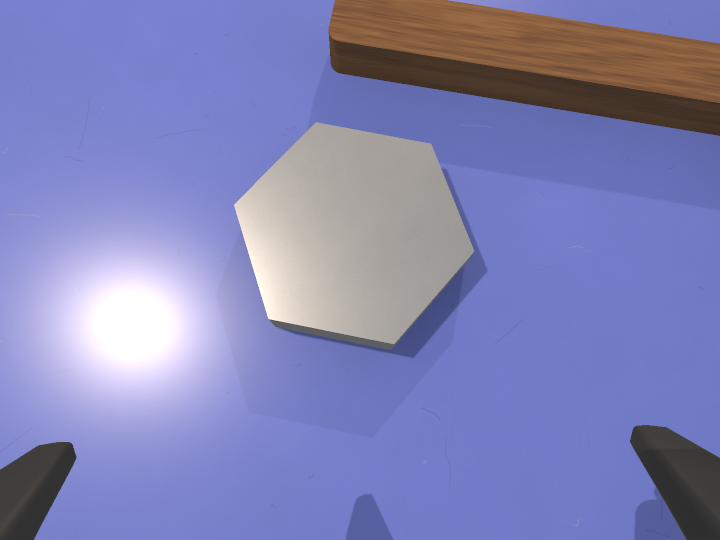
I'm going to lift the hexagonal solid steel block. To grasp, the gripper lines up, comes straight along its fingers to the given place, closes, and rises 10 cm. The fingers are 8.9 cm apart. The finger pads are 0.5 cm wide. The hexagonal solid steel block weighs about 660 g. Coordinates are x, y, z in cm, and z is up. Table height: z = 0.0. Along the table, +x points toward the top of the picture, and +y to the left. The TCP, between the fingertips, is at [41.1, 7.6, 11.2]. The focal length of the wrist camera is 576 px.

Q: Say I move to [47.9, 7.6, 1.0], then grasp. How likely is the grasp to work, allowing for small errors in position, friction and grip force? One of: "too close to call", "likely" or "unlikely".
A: too close to call
